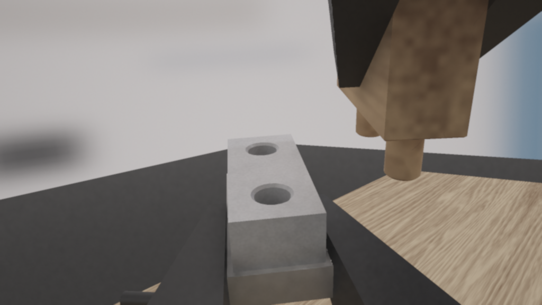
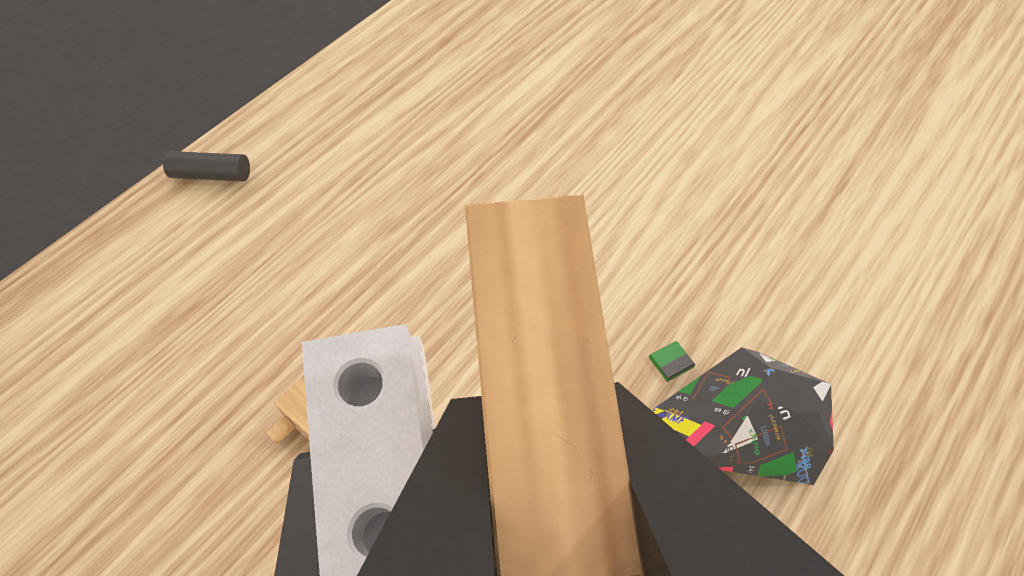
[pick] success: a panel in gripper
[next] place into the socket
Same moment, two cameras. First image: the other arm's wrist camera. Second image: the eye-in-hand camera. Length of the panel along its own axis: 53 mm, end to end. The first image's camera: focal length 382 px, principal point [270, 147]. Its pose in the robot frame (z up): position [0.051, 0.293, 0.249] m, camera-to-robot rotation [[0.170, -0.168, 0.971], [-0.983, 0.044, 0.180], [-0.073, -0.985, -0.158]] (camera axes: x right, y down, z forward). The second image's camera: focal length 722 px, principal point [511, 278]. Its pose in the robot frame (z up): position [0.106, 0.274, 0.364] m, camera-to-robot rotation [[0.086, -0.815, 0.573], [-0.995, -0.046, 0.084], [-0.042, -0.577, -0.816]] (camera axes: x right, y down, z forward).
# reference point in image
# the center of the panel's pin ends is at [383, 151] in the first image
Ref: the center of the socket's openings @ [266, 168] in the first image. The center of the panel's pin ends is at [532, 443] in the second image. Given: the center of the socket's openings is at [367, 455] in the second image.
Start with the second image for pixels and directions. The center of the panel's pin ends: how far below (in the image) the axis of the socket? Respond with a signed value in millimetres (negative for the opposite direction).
-1.6
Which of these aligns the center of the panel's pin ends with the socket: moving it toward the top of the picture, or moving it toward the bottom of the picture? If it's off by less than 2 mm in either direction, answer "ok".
ok
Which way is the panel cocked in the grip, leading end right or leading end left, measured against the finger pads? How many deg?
0°
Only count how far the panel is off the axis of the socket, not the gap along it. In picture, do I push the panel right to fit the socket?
No
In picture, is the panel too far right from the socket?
Yes
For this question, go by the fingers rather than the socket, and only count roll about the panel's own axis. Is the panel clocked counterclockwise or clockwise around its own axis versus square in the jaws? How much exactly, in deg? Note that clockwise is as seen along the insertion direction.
0°
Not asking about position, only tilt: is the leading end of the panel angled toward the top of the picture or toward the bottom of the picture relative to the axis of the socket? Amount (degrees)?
1° down
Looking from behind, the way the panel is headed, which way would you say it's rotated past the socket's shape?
Clockwise.
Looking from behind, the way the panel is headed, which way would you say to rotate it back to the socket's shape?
Counterclockwise.
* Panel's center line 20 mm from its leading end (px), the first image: [388, 80]
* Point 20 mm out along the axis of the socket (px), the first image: [262, 101]
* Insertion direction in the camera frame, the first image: [0.05, 0.92, 0.38]
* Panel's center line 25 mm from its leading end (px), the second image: [537, 416]
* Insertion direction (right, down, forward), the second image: [0.00, 0.37, 0.93]
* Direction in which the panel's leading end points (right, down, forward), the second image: [-0.01, 0.39, 0.92]
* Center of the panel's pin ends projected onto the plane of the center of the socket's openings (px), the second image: [531, 447]
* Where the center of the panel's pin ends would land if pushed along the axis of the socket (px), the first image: [382, 164]
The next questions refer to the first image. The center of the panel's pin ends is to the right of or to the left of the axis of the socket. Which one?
Right
